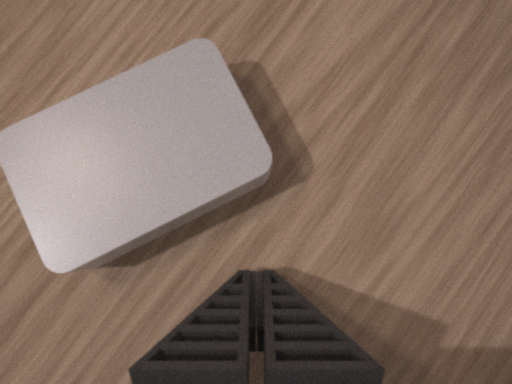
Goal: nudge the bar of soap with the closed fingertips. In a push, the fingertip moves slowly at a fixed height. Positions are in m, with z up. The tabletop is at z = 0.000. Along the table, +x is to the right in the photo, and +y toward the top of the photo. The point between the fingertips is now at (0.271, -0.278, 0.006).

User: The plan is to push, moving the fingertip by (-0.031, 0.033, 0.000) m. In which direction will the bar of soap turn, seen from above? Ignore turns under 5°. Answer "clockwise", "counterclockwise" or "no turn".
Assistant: no turn
